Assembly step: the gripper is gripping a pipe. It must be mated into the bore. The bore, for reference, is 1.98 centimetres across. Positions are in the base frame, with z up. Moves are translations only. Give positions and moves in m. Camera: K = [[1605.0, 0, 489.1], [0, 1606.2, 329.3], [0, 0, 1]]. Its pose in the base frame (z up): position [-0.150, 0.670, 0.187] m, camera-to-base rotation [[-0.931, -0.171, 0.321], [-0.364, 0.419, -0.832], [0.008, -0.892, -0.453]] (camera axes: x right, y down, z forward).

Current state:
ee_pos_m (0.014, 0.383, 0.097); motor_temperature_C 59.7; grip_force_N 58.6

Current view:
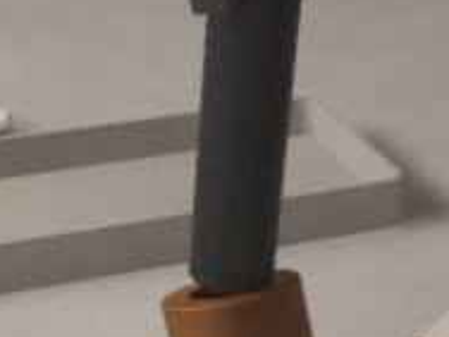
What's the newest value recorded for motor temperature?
59.7 C
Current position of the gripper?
(0.014, 0.383, 0.097)
